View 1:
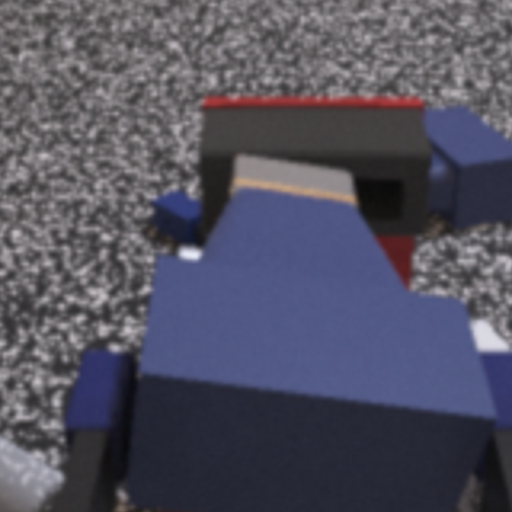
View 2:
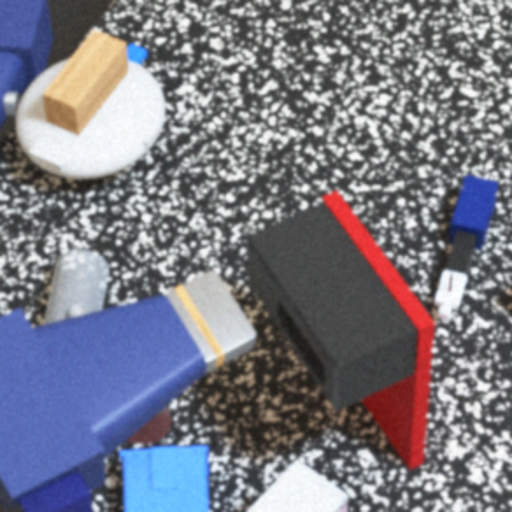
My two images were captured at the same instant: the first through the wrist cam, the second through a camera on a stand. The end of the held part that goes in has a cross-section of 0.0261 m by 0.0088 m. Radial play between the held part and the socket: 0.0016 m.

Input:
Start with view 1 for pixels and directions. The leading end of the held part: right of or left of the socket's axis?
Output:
left
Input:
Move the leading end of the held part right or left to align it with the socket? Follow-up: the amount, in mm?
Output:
right, 12.6 mm
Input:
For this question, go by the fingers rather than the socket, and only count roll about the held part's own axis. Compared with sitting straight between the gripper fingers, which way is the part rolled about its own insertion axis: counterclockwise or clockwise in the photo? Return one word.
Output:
clockwise
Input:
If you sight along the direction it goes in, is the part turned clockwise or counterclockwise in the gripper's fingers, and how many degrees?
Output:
Clockwise, 11 degrees
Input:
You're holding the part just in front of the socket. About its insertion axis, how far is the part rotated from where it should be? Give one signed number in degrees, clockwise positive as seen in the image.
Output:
+11°
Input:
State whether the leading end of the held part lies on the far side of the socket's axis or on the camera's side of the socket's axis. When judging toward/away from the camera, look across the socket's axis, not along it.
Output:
camera's side
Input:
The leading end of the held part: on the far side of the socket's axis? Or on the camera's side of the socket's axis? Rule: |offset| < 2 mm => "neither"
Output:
camera's side
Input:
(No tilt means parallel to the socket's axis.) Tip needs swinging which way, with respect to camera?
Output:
Away from the camera.
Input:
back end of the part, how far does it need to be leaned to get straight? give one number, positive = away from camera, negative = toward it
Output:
-2°
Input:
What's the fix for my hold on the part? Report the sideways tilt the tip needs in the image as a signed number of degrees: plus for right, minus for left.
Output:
2°
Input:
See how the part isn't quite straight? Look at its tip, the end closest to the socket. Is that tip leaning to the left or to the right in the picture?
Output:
Left
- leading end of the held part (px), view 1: (290, 179)
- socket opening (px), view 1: (345, 199)
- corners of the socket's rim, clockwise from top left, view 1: (285, 178), (405, 178), (402, 221), (285, 220)
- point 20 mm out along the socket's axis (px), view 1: (348, 240)
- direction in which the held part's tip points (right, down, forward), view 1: [-0.03, -0.65, 0.76]
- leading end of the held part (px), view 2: (235, 307)
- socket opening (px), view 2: (301, 342)
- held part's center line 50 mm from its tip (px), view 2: (91, 381)
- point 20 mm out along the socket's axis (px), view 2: (244, 369)
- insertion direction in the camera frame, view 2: [0.88, -0.39, 0.27]
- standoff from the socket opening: 15.6 mm
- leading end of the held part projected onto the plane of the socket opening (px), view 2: (279, 287)
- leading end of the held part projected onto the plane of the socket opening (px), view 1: (291, 150)
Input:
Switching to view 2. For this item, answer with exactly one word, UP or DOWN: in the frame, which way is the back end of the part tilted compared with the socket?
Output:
DOWN
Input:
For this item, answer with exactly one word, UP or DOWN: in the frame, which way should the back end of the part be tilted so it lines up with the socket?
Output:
UP
